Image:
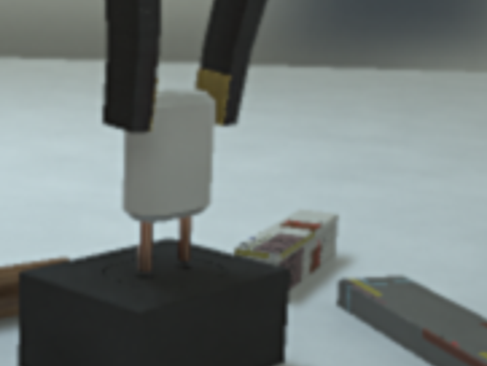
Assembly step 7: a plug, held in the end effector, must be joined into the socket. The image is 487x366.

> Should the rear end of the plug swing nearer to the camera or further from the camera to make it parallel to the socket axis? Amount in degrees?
0°

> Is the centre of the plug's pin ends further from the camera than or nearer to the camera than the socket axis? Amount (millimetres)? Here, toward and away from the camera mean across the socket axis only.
Can't tell exactly from this view: somewhere between 8.0 mm nearer and 6.0 mm further. A closer look or another angle would help.

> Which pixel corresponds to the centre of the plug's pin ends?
(164, 265)

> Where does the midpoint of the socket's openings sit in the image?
(164, 271)

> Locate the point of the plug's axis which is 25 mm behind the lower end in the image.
(167, 191)

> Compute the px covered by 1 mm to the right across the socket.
3.0

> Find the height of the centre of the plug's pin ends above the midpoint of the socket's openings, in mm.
1.9

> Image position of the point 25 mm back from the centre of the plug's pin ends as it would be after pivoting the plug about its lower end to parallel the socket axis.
(167, 191)

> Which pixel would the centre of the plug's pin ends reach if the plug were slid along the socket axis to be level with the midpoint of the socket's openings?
(164, 271)

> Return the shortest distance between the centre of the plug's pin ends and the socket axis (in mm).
0.2
